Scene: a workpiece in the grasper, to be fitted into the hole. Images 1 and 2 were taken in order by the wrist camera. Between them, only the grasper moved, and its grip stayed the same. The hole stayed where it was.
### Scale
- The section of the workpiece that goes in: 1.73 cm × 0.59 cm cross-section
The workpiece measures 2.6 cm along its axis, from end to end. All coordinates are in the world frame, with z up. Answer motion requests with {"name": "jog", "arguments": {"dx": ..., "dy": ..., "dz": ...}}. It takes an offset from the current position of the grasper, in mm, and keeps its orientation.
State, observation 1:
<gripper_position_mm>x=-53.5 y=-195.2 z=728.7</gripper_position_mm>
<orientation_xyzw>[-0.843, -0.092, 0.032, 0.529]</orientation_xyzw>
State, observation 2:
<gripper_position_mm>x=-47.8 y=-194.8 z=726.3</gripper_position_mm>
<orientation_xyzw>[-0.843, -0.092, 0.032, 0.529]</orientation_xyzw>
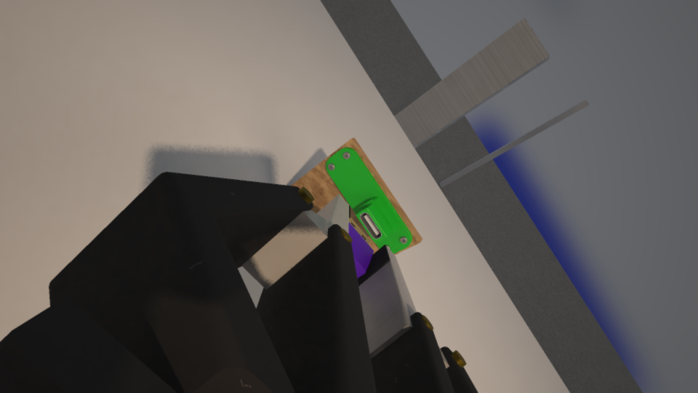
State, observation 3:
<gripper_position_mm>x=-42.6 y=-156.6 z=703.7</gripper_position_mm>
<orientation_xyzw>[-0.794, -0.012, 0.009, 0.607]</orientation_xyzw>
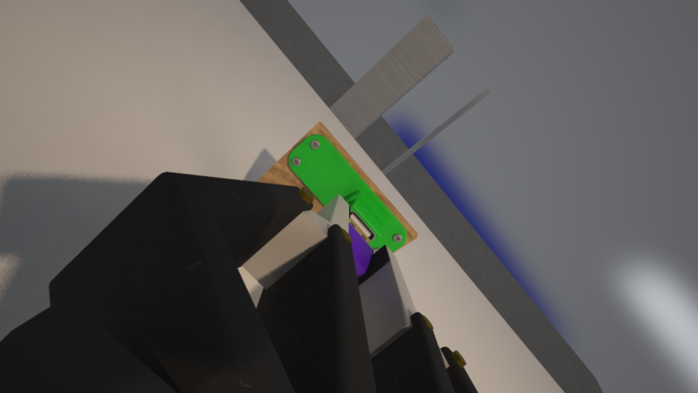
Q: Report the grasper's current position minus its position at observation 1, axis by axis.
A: x=10.9 y=38.6 z=-25.0
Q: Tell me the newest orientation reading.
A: [-0.794, -0.012, 0.009, 0.607]
